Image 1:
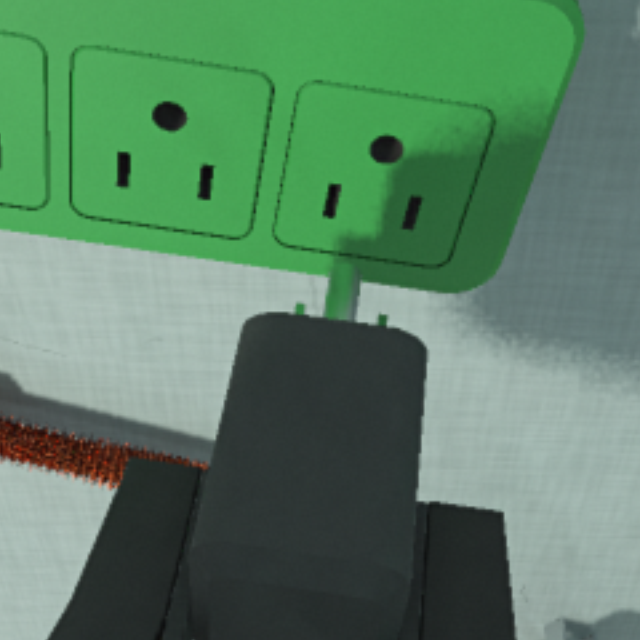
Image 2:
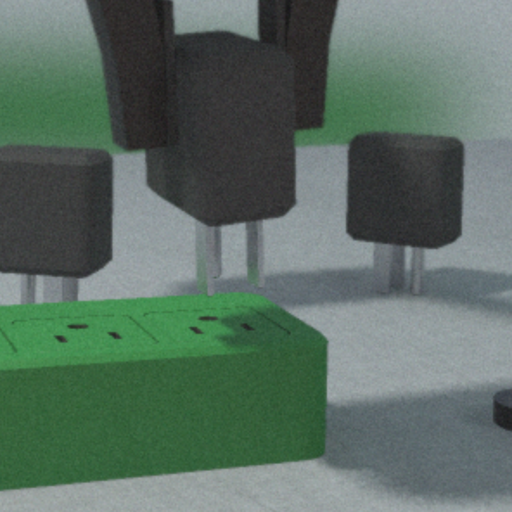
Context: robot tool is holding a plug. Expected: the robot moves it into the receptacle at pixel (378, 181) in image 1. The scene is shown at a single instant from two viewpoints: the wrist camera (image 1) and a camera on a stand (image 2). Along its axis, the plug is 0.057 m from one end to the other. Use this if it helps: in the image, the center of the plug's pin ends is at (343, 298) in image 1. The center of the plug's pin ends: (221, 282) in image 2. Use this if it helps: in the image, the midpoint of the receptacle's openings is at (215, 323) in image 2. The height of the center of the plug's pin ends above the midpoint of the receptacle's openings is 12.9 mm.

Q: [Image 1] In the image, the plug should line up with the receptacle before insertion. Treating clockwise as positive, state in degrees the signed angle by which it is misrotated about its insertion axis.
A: -5.4°
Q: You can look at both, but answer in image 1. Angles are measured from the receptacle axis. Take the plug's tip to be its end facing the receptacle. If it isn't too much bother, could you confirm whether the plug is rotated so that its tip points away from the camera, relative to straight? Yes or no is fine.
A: No
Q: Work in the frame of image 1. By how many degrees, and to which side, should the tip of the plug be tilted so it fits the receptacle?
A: 5.4° to the left
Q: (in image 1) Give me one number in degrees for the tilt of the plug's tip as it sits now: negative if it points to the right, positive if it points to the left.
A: -5.4°
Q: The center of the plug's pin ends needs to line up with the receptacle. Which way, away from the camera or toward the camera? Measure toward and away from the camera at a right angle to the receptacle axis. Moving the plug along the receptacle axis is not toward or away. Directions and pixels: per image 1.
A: Toward
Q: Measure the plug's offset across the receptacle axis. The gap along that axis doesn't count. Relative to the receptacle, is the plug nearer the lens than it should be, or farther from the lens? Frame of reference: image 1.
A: Farther
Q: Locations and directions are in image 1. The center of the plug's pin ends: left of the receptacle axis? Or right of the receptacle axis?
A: Left
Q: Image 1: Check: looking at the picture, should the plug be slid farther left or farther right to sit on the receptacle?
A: Farther right
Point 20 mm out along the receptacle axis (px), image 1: (379, 267)
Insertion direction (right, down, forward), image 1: [0.05, -0.68, 0.74]
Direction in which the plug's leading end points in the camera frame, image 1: [0.14, -0.73, 0.67]
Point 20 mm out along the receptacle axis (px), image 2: (216, 242)
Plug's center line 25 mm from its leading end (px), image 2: (219, 178)
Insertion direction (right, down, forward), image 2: [-0.03, 1.00, 0.08]
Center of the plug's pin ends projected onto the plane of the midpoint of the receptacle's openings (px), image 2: (220, 337)
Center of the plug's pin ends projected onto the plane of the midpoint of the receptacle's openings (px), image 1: (344, 243)
